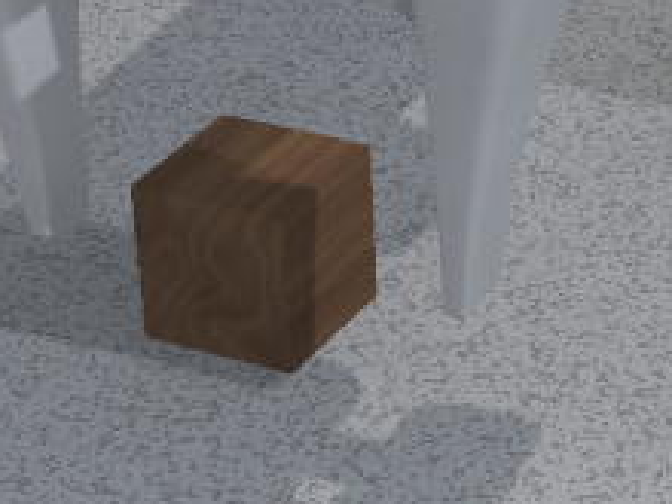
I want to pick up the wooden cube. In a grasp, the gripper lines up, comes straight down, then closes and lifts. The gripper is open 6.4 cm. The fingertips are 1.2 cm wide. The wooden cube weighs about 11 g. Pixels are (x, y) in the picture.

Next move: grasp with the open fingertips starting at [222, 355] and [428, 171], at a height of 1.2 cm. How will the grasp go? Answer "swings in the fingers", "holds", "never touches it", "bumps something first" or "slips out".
holds
